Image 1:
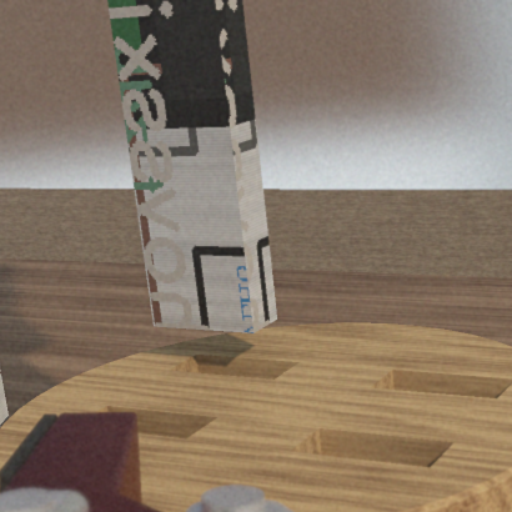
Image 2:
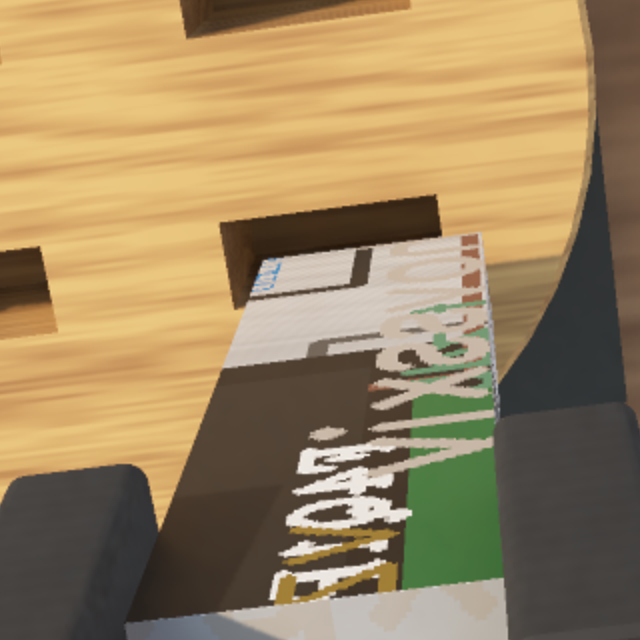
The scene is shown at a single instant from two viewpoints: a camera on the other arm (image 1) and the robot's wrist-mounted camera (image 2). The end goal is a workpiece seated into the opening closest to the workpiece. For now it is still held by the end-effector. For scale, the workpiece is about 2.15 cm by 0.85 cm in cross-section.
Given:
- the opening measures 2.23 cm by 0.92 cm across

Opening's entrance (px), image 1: (233, 366)
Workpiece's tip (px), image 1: (215, 323)
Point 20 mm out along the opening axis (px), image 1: (220, 259)
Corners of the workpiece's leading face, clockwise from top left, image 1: (153, 326), (179, 313), (277, 319), (253, 333)
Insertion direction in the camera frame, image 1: [0.09, 0.95, 0.30]
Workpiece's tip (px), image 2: (378, 287)
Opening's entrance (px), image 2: (334, 252)
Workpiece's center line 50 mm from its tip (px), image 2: (354, 459)
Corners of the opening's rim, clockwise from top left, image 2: (218, 222), (436, 194), (448, 282), (234, 310)
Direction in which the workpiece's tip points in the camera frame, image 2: [0.00, -0.34, 0.94]
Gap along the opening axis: 7 mm
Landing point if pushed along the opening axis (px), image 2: (380, 269)
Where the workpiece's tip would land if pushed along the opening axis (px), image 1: (219, 360)
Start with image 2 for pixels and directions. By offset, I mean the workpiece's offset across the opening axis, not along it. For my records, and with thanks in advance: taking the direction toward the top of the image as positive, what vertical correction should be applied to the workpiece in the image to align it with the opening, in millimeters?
+2 mm
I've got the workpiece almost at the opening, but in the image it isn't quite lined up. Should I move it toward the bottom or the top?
top
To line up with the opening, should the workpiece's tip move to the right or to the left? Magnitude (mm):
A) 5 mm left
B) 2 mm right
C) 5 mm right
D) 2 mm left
A
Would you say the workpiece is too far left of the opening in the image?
No
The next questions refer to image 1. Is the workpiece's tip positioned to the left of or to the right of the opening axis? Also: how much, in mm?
Left, 2 mm
